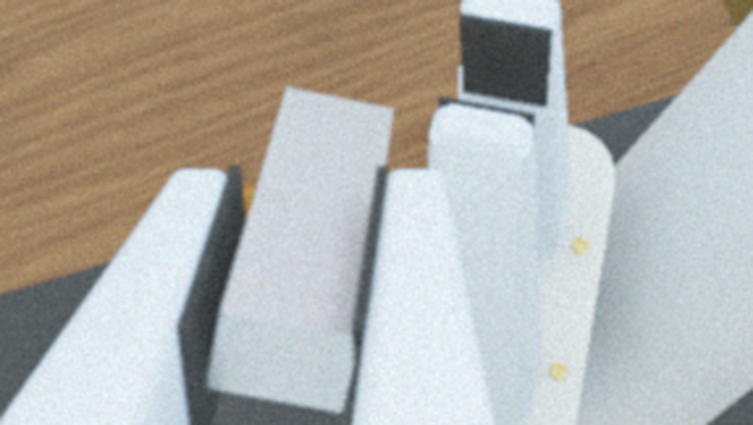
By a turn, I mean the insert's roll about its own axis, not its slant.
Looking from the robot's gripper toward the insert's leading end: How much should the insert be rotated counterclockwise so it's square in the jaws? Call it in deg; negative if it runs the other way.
13

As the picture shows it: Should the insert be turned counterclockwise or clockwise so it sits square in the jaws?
counterclockwise
